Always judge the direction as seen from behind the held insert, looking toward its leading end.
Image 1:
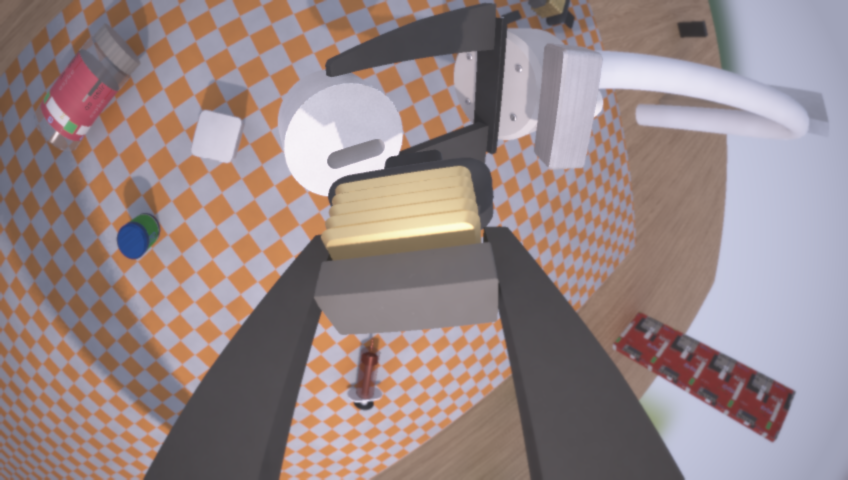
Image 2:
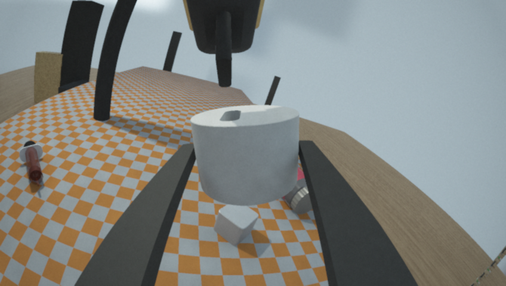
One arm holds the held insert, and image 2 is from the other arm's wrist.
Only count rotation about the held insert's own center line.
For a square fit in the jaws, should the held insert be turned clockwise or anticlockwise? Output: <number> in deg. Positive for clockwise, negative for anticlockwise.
7

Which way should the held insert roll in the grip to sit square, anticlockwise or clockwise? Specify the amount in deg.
7 deg clockwise
